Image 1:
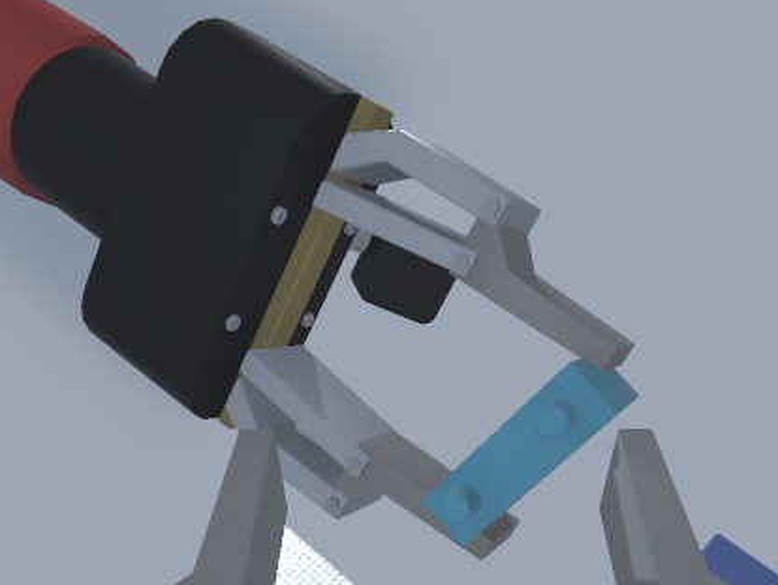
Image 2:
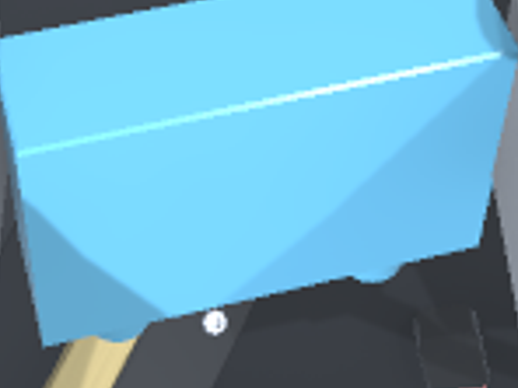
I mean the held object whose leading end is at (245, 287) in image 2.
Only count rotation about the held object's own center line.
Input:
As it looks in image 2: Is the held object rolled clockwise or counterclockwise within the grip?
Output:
counterclockwise

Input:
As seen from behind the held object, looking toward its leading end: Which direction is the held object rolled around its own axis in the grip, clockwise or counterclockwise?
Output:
counterclockwise

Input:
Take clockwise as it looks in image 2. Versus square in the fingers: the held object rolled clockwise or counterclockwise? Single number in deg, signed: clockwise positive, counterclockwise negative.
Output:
-15
